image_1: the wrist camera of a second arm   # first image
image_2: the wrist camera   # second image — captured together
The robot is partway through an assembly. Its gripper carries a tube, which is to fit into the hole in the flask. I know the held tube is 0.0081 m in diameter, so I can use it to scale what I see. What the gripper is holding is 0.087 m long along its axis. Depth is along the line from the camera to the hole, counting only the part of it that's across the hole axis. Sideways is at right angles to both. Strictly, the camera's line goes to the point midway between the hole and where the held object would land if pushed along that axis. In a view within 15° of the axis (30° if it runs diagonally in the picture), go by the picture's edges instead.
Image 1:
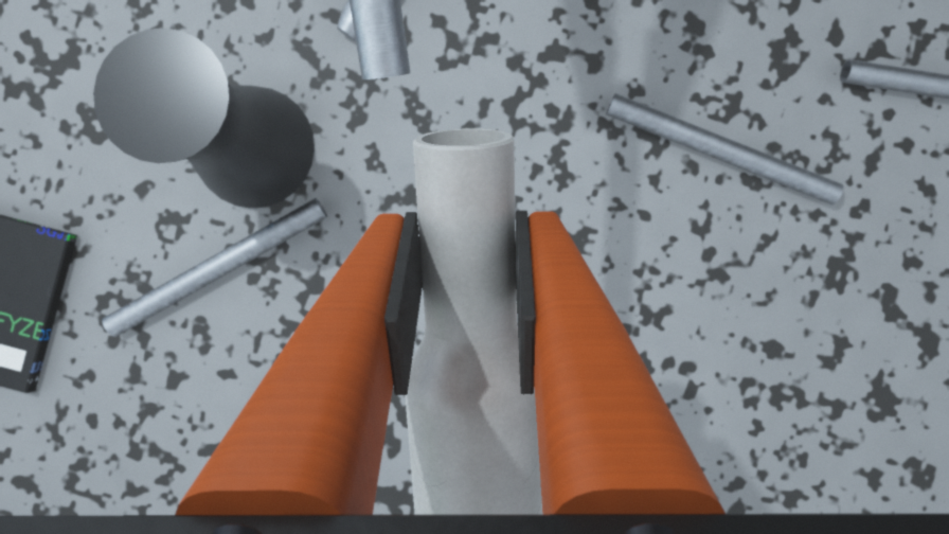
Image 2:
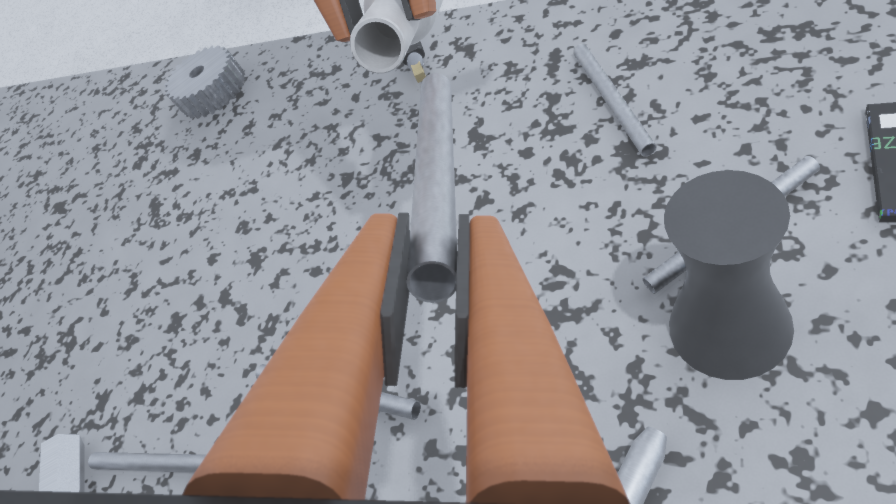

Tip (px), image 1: (386, 76)
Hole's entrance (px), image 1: (463, 137)
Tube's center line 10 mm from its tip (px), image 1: (376, 12)
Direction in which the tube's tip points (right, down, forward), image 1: [0.11, 0.94, 0.32]
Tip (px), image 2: (436, 88)
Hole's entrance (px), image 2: (377, 45)
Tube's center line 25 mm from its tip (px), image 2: (435, 125)
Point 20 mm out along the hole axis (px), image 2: (363, 69)
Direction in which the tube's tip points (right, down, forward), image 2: [-0.02, -0.56, 0.83]
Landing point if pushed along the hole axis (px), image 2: (438, 78)
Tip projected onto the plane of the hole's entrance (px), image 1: (390, 124)
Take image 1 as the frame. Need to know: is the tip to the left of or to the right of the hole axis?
Left
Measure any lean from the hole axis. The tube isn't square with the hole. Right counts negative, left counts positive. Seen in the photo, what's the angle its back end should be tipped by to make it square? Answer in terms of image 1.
-4.5°
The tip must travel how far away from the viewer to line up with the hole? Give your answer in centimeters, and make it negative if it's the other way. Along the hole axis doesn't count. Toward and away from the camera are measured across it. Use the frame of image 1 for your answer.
-1.44
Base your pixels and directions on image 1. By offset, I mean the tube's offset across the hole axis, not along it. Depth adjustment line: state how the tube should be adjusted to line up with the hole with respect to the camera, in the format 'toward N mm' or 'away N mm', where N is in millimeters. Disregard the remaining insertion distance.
toward 14.4 mm
